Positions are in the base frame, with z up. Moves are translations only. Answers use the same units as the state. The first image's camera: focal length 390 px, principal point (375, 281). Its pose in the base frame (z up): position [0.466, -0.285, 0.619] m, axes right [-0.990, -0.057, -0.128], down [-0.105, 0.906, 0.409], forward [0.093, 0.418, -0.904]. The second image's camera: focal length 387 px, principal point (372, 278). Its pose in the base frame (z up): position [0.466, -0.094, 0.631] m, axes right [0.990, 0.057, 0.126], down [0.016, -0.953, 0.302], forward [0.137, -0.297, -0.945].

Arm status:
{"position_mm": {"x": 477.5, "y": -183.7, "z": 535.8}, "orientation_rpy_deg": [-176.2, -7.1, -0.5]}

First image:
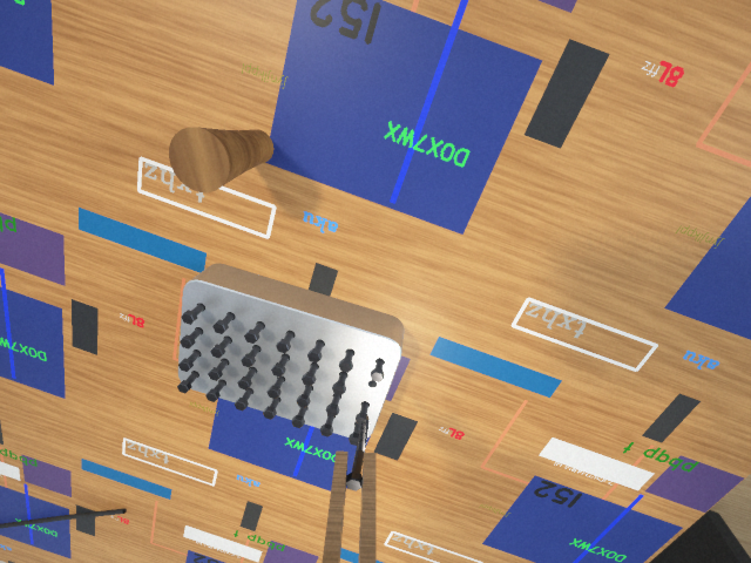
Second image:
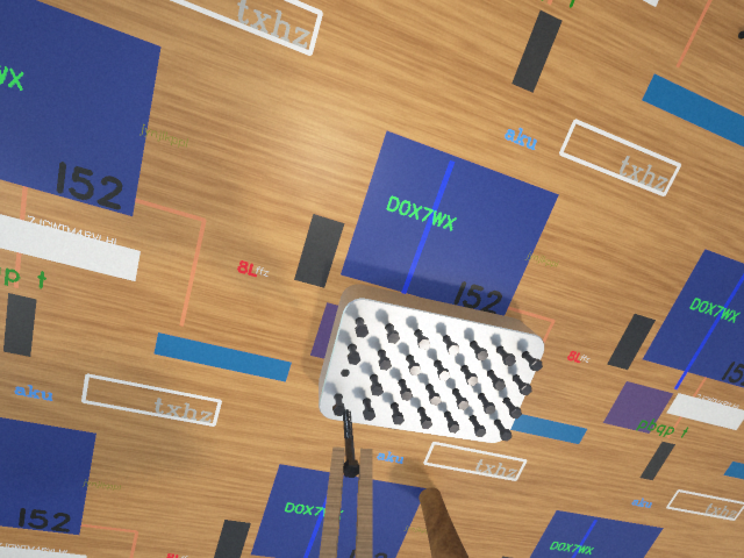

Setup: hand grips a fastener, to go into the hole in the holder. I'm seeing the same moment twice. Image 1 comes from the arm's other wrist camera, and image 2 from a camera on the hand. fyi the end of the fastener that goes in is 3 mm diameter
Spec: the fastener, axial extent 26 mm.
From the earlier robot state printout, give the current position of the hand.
{"x": 477.5, "y": -183.7, "z": 535.8}
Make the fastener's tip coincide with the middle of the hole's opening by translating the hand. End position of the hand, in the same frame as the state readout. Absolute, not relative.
{"x": 478.2, "y": -181.8, "z": 512.5}
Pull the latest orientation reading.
[-176.2, -7.1, -0.5]
